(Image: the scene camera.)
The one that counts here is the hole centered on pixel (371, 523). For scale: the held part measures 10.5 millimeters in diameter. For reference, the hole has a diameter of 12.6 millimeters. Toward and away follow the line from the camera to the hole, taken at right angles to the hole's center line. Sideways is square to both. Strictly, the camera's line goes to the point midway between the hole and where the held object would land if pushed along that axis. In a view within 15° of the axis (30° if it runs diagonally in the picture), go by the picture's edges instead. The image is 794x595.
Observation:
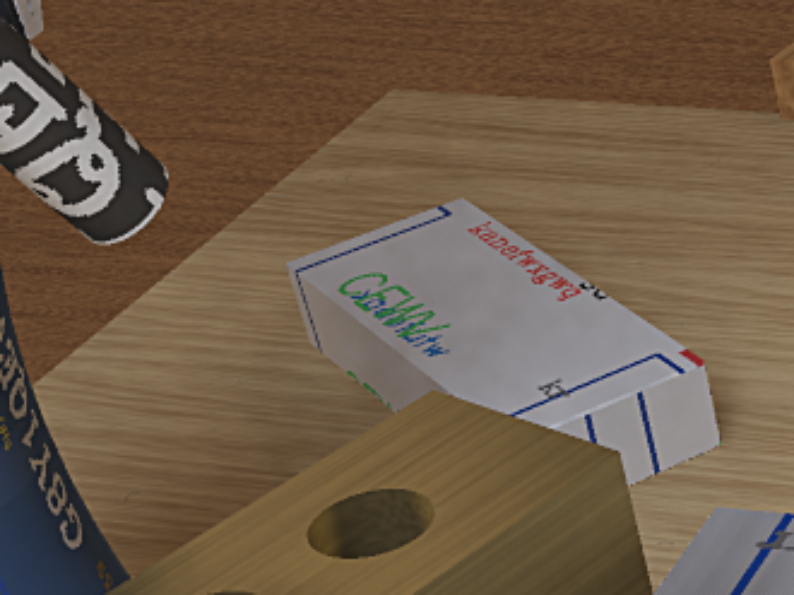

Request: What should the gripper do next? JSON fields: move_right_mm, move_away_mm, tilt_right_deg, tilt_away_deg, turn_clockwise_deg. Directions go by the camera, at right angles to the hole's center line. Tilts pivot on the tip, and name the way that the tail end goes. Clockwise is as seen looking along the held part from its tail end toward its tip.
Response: {"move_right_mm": 12.4, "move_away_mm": -29.1, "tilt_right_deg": 25, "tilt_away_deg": 15, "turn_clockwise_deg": 0}

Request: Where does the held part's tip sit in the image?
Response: (128, 203)

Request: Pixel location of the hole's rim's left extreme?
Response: (307, 540)

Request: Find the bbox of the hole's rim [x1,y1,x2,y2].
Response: [307, 488, 434, 558]

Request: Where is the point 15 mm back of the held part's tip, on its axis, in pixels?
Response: (17, 106)

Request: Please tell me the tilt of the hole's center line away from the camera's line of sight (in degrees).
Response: 60°

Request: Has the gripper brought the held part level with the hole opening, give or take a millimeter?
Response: no

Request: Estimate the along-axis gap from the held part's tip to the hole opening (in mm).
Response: 25.6 mm

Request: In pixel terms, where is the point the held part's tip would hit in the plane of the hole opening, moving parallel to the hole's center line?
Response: (206, 424)

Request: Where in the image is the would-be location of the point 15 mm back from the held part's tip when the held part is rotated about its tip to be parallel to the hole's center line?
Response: (77, 59)

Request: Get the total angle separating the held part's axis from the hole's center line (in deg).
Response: 29°
